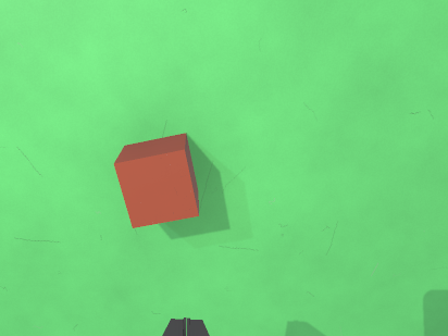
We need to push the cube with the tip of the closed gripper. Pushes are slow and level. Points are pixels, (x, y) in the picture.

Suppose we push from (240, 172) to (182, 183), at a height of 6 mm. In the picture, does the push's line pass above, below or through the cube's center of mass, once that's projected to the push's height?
Below it

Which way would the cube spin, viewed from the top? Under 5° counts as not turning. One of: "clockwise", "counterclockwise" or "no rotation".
clockwise
